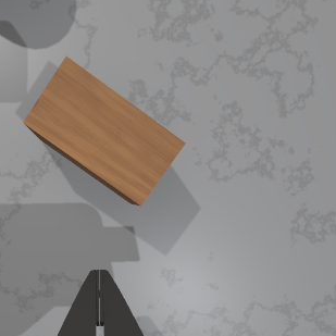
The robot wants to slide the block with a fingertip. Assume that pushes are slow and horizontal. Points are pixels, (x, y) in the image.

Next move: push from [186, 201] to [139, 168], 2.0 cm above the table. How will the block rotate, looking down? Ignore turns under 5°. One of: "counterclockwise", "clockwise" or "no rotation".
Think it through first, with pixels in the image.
In the image, it goes mostly left.
The center of mass is at [103, 141].
The push's line passes through the center of mass.
Pushing left, through the center of mass, slides it with almost no turn.
Answer: no rotation
